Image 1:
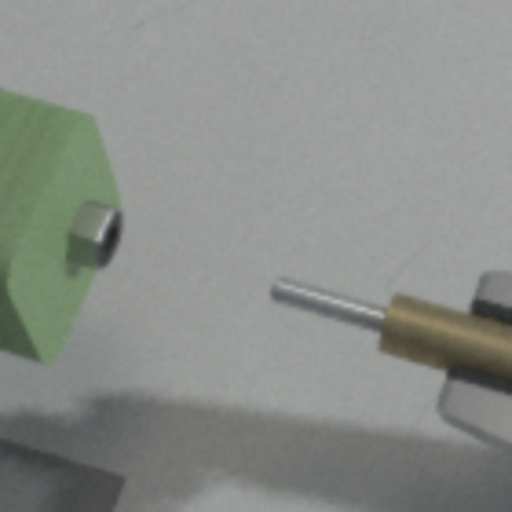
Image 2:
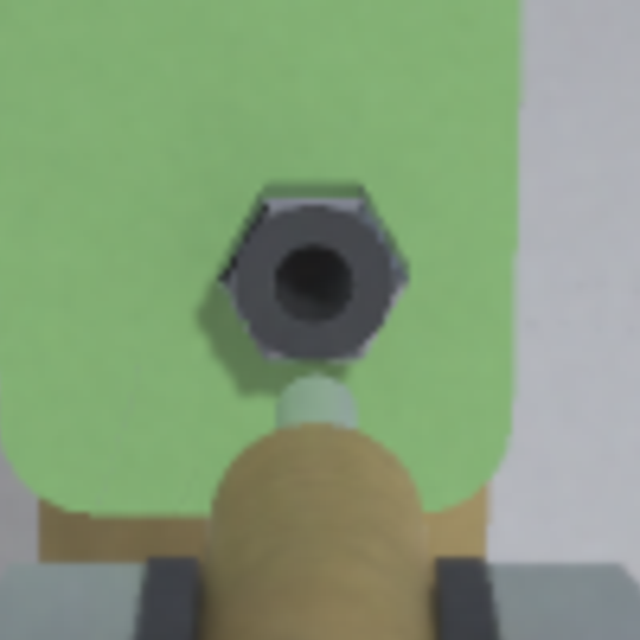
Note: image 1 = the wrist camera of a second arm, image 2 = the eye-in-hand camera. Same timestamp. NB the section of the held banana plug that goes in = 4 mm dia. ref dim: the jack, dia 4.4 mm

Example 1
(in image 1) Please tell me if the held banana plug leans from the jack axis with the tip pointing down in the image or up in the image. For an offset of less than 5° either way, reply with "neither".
neither

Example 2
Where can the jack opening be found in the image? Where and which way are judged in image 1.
(110, 239)

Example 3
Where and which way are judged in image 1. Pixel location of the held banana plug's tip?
(273, 287)

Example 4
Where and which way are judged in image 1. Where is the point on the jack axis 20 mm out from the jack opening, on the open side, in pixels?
(234, 276)

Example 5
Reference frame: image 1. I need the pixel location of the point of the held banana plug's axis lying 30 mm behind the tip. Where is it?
(465, 345)

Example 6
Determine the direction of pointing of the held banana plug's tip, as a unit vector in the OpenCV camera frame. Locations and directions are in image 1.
[-0.95, -0.27, 0.15]

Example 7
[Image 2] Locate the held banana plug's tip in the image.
(316, 412)

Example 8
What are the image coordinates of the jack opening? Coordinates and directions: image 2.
(313, 283)

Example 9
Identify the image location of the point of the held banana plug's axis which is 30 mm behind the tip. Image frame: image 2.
(316, 618)

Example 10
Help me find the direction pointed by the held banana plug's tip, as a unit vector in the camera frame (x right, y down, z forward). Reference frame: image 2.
[0.00, -0.35, 0.94]

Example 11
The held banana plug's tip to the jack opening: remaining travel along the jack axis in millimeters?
26 mm

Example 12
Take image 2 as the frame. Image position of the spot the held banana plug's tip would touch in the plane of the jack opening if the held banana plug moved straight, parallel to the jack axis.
(316, 285)

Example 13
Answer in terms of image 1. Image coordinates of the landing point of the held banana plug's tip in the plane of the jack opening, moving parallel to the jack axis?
(111, 239)
